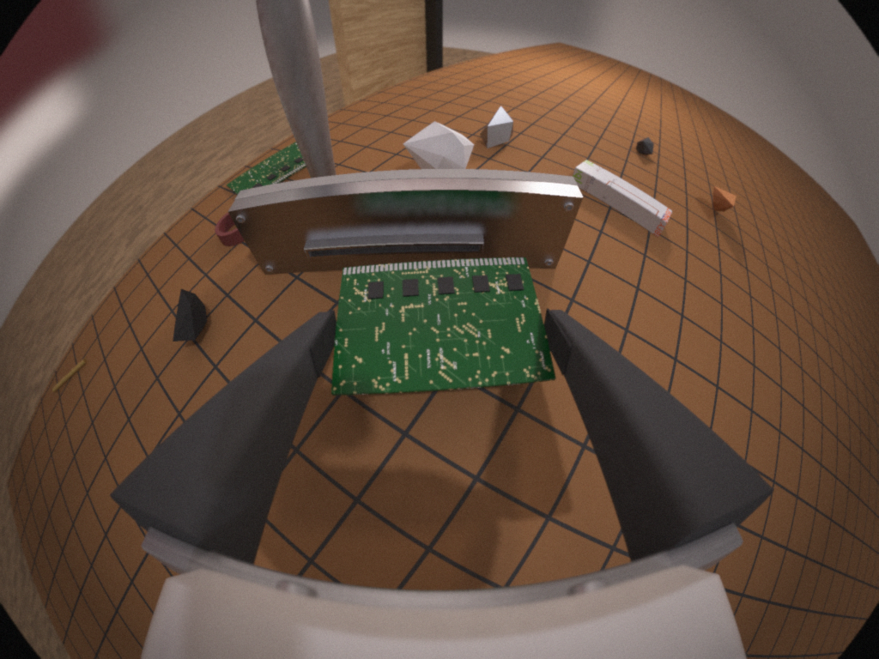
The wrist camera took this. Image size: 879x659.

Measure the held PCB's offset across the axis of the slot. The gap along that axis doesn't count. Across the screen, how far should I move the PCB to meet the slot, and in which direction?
20 mm to the left

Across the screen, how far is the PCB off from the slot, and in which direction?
20 mm to the right

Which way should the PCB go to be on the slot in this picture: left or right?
left

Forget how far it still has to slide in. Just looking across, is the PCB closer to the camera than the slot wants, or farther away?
closer

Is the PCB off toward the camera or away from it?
toward

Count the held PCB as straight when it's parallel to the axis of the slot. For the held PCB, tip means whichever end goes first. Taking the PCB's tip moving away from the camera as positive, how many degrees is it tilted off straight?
-1.9°

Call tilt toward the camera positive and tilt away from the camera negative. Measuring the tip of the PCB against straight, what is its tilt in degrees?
+1.9°

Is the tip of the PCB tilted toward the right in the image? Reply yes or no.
no

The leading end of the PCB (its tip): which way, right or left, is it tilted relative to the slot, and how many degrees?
Left, 3.8°
